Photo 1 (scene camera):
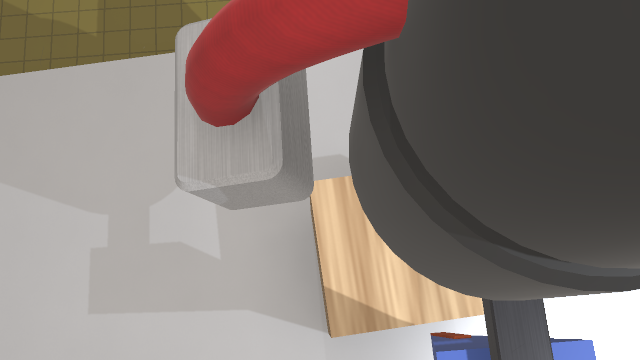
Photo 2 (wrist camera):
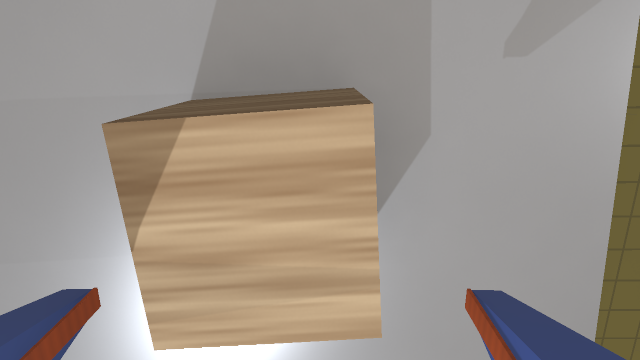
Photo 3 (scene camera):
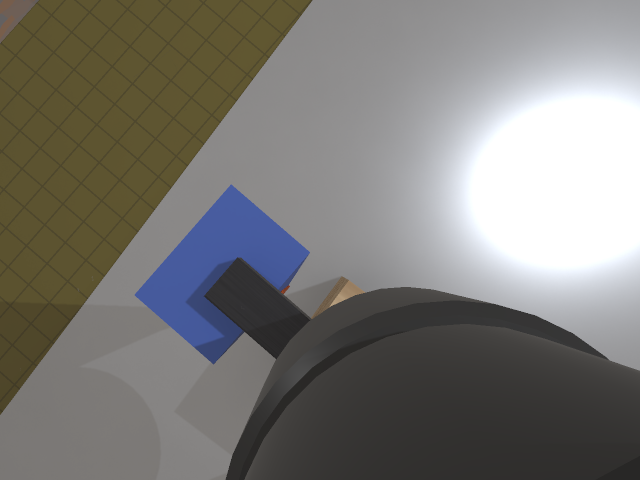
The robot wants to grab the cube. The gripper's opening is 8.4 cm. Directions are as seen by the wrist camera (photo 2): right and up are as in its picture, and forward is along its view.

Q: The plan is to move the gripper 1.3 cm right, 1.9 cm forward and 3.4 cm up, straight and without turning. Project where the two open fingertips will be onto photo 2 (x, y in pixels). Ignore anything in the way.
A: [185, 153] and [488, 152]

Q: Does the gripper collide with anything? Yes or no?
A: Yes

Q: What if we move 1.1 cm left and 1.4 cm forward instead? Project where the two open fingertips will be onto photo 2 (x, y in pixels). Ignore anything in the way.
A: [87, 281] and [403, 282]

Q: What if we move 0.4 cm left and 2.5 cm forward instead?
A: [132, 271] and [419, 272]
